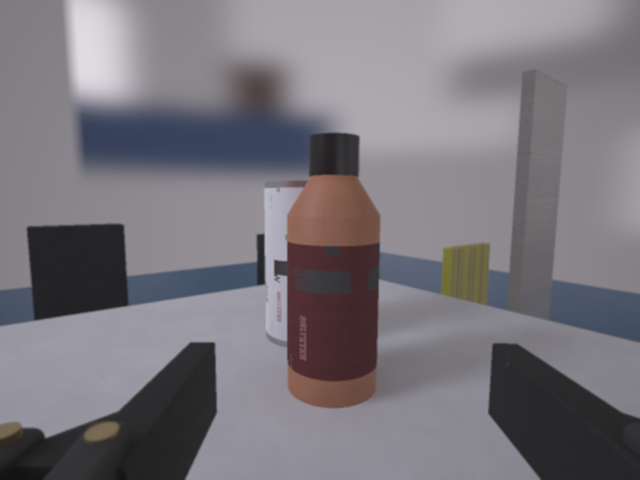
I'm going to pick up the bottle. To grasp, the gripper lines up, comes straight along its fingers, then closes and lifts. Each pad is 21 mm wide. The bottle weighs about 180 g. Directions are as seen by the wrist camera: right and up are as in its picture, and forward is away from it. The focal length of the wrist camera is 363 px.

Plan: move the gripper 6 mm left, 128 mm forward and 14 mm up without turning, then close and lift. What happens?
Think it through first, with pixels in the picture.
Open fingertips: (264, 278) and (384, 279)
Their height above the table: 60 mm
Way in: clear.
The fingers overlap it by 44 mm from their tips.
Width at the pads: 51 mm
Once gripped, the pads press on it head-on.
Weight: about 180 g
Center of mass: (332, 283)
The pads can hold that.
Answer: It's held firmly, and lifts cleanly.

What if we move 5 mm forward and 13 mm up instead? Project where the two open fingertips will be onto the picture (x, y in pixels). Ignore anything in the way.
(221, 326) and (481, 327)

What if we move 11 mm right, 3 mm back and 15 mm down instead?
(252, 440) and (535, 440)

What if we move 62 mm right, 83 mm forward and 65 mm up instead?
(386, 186) and (535, 187)

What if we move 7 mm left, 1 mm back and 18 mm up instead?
(191, 314) and (467, 315)
